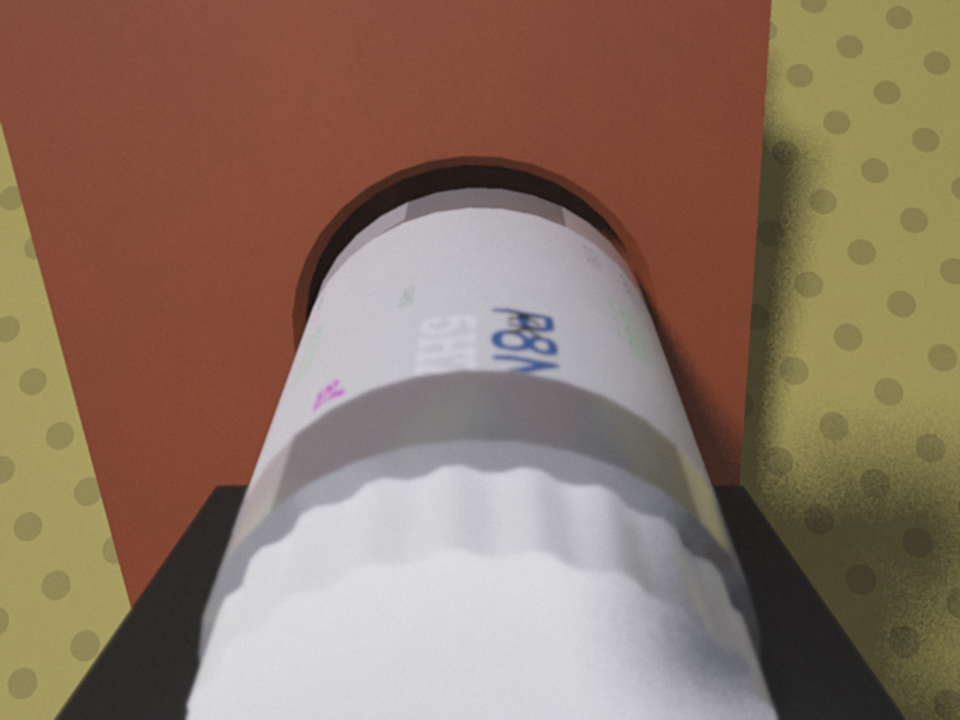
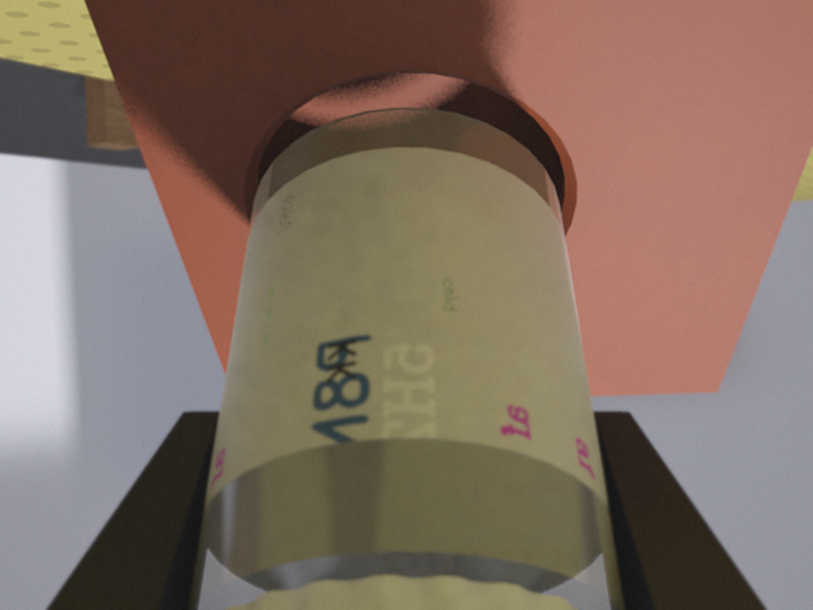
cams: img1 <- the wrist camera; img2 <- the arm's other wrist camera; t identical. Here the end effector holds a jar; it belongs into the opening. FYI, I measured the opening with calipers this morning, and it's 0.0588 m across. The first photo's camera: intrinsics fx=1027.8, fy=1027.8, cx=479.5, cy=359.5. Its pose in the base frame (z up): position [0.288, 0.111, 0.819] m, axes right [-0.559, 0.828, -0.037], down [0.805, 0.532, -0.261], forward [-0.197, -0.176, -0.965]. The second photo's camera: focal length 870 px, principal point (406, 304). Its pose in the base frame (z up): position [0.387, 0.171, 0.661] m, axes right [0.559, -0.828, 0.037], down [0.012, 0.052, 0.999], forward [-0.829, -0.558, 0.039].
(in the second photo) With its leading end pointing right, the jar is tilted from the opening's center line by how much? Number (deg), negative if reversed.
0

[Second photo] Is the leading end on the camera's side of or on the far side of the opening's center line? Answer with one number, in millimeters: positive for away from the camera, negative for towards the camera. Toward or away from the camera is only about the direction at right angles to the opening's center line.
0

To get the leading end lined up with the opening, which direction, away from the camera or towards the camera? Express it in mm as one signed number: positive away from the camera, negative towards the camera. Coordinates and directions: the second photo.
0

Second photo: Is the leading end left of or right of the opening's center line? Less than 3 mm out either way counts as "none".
none
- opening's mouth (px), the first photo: (475, 335)
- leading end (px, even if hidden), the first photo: (480, 347)
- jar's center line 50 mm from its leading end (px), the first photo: (480, 522)
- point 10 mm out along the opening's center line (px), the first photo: (475, 361)
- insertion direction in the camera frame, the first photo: [0.00, -0.45, 0.89]
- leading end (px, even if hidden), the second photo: (406, 223)
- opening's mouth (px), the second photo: (410, 209)
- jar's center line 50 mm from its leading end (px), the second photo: (406, 459)
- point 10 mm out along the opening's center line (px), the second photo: (410, 248)
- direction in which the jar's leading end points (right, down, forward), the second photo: [0.00, -0.77, 0.64]
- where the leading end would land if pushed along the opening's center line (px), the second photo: (406, 208)
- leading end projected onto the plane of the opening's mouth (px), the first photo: (480, 336)

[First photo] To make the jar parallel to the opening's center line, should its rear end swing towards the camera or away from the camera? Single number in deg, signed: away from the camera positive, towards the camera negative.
0

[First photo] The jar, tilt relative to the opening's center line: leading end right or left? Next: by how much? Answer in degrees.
0 degrees
